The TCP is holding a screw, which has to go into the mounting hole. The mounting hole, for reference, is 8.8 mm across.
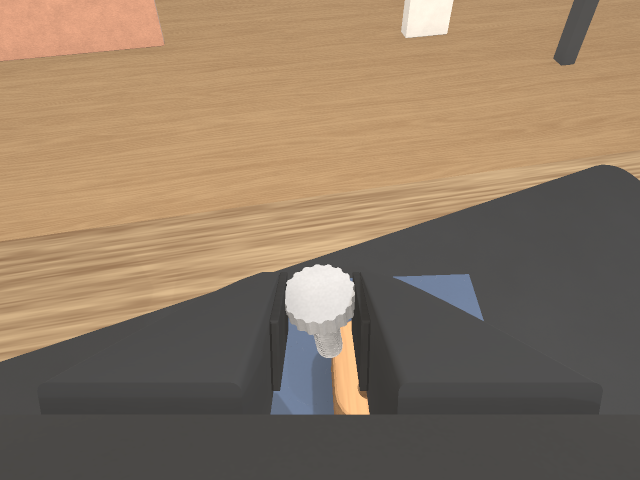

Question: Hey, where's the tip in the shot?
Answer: (330, 347)
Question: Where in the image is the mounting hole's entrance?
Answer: (370, 388)
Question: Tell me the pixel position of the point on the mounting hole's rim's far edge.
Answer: (370, 376)
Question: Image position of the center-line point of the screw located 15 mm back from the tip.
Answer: (324, 319)
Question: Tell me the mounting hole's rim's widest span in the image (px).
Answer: 26
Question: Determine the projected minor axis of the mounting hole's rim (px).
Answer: 23
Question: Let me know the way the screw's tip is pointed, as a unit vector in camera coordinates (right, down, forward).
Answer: [0.12, 0.67, 0.73]
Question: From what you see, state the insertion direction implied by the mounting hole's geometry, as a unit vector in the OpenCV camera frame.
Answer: [0.00, 0.68, 0.73]
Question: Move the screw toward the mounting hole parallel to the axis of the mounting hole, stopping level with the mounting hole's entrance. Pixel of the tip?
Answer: (328, 392)
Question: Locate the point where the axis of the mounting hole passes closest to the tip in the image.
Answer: (377, 342)
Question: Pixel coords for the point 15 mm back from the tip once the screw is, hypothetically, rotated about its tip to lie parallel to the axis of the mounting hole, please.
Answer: (330, 318)
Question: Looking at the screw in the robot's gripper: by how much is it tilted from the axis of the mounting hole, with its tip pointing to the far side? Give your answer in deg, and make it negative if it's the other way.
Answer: 1
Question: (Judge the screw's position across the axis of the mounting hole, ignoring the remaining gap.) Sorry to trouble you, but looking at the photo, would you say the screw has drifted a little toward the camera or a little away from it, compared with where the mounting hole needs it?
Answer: toward
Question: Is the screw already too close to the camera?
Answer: Yes
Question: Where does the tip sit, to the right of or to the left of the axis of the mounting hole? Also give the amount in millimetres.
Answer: 14.1 mm left
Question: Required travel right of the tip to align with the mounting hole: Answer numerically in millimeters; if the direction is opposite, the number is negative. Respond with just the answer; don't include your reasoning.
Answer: 14.1
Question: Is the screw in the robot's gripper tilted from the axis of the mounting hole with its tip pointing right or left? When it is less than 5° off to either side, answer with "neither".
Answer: Right
